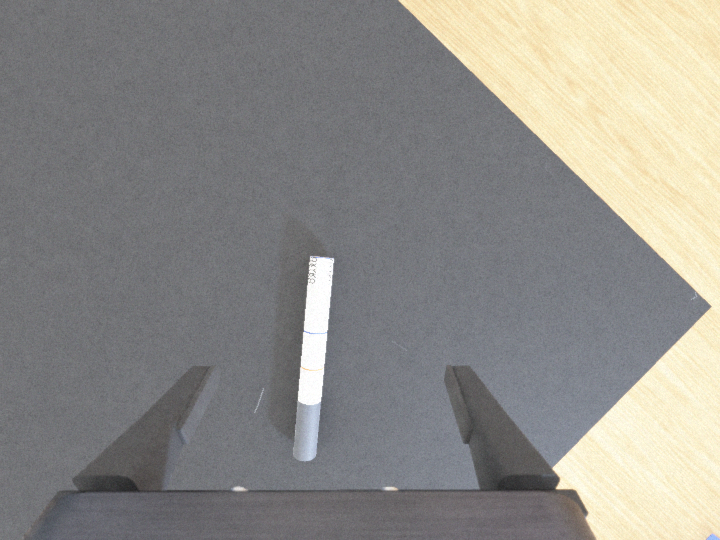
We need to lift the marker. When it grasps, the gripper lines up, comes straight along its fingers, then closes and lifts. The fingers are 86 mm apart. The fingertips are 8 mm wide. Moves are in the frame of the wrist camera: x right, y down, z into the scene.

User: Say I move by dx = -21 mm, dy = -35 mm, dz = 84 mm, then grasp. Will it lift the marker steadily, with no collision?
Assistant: No
